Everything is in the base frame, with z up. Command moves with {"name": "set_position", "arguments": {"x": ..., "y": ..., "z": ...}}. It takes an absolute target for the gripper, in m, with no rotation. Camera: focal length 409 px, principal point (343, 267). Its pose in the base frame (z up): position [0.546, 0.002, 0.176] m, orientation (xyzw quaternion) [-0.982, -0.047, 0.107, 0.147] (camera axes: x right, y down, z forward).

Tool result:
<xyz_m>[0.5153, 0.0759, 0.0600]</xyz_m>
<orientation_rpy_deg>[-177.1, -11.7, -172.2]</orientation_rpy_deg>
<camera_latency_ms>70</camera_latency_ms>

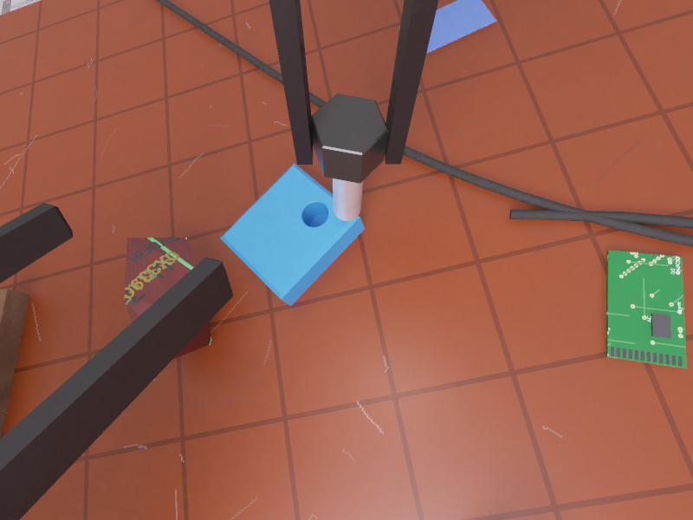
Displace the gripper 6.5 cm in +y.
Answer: {"name": "set_position", "arguments": {"x": 0.5153, "y": 0.1409, "z": 0.0600}}
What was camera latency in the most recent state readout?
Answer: 70 ms
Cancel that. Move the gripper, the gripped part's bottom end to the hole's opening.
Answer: {"name": "set_position", "arguments": {"x": 0.5000, "y": 0.0746, "z": 0.0564}}
